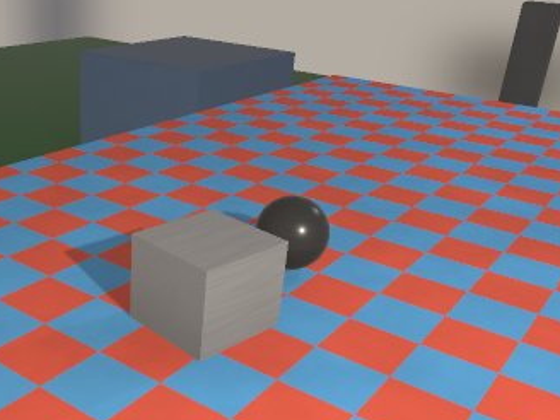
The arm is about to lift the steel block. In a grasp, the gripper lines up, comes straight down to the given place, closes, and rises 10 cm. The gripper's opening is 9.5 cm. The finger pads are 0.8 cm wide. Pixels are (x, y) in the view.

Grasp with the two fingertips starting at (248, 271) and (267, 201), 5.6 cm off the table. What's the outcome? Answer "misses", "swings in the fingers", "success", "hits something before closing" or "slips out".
misses
